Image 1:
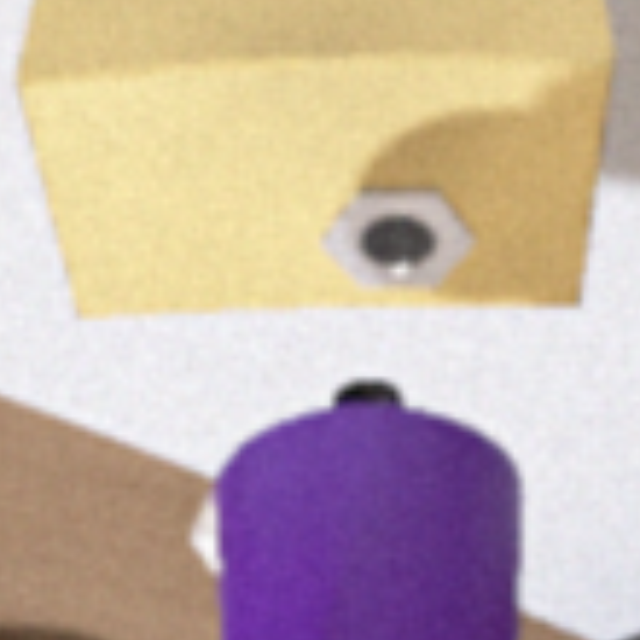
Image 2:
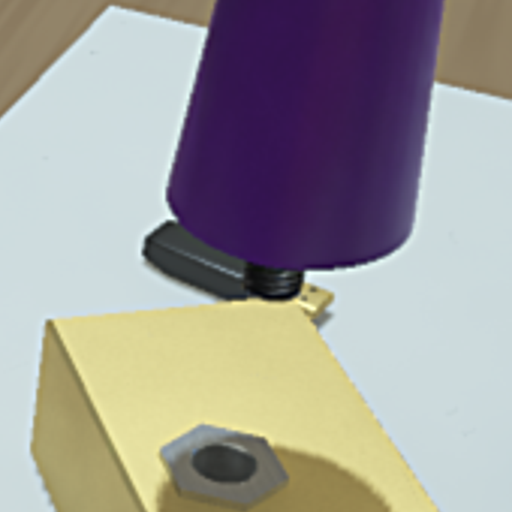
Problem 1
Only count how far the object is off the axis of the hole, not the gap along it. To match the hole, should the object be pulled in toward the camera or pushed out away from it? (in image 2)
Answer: Pulled in

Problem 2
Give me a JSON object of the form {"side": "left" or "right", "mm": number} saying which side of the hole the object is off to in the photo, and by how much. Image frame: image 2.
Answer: {"side": "right", "mm": 2}

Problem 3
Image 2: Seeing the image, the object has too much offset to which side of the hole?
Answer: The right

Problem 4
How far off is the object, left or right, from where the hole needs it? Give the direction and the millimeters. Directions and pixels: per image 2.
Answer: 2 mm right
